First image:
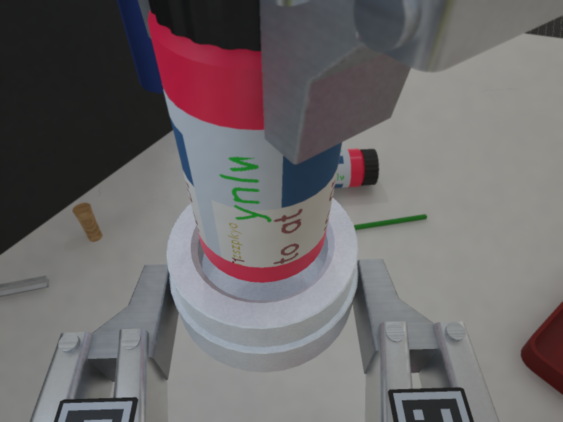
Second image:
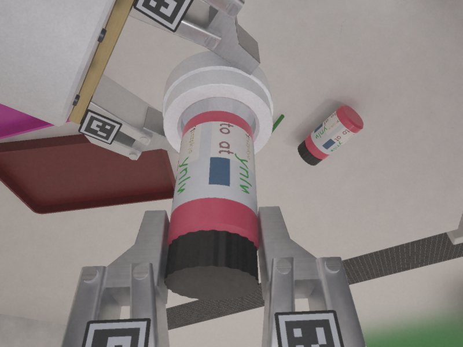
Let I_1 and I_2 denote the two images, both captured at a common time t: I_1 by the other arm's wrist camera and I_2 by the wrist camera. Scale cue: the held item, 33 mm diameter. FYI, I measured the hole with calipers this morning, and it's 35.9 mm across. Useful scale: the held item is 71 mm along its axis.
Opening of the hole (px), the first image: (262, 238)
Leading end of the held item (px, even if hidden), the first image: (263, 231)
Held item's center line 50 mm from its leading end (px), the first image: (257, 54)
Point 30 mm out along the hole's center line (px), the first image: (257, 153)
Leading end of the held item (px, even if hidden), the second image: (218, 135)
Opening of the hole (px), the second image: (218, 130)
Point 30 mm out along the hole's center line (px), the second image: (219, 179)
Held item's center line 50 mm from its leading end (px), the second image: (214, 229)
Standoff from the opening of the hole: 3 mm
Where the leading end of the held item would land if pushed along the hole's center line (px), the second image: (217, 130)
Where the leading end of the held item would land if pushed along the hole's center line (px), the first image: (263, 239)
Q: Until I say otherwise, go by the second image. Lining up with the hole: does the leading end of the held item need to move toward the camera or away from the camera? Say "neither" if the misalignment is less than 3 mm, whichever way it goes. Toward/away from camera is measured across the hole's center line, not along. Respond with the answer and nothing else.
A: neither
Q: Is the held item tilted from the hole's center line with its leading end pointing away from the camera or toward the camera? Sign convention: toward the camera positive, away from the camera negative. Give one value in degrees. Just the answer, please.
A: 0
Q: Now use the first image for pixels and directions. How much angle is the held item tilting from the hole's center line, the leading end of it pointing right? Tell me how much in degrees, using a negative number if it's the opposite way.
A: -1
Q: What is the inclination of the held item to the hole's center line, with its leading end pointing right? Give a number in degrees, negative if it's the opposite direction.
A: -1
